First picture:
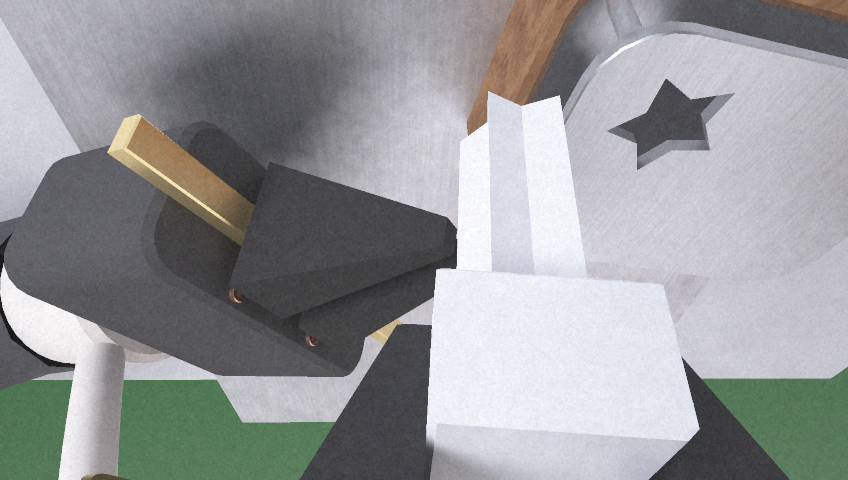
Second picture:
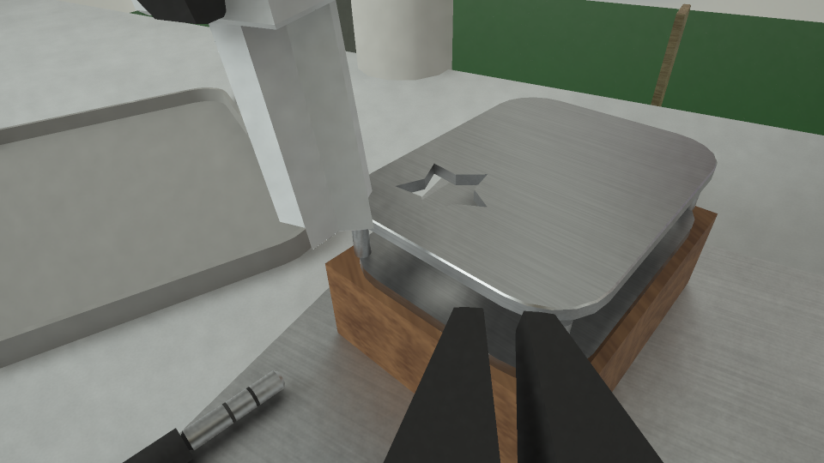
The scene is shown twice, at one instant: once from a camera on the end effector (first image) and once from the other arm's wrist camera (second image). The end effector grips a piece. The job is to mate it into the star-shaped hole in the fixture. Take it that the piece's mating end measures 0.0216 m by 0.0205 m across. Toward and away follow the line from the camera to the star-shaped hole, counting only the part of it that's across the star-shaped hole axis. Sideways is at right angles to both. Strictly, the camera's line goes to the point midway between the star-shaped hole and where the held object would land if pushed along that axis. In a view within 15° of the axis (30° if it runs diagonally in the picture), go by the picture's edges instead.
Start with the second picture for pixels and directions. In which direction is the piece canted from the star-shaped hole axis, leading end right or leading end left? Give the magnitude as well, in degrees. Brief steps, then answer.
Leading end at [332, 218]
30 mm back along its center line: [298, 90]
If it were straight, that would be at [311, 86]
The difference has a component of 12.4 px left
At about 5.55 px/mm, that's 12.4 / 5.55 = 2.2 mm
Its back end leans asin(2.2 / 30) = 4° that way, so its leading end points right
Answer: right, 4°
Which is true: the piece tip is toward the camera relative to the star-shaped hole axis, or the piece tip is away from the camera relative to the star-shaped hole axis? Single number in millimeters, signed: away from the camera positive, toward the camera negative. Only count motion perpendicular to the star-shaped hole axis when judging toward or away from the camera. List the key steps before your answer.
The second picture: leading end at [332, 218], star-shaped hole at [445, 188]
The first picture: leading end at [515, 127], star-shaped hole at [670, 126]
Let g be the gap along the axis, d the offset away from the second picture's camera, and s the offset to the right in the second picture
s ≈ -28.2 mm
In the second picture it looks -6.9 mm out along the axis: 0.84 g + 0.53 d + 0.07 s = -6.9
In the first picture it looks -25.7 mm across the axis (right is positive): 1.0 d - 0.02 s = -25.7
Solving: g = 10.7 mm, d = -26.3 mm
Answer: -26.3
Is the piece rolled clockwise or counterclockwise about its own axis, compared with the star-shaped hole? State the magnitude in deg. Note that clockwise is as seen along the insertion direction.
counterclockwise, 12°
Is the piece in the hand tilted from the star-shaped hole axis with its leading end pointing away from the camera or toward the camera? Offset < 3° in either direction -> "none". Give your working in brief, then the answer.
If it were straight, the piece would be seen about 55° from end-on
It's seen about 53° from end-on
Its back end leans 55 - 53 = 2° toward the camera, so its leading end points away from the camera
Answer: none
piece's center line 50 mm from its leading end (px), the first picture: [530, 351]
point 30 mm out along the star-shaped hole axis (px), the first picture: [714, 231]
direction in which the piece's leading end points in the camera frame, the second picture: [0.10, 0.76, 0.65]
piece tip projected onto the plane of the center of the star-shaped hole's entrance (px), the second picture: [338, 255]
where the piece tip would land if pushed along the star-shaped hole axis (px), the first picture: [509, 94]
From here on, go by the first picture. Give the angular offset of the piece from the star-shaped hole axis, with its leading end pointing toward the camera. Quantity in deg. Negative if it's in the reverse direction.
-4
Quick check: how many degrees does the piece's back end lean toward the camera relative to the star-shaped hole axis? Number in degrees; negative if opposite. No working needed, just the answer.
4
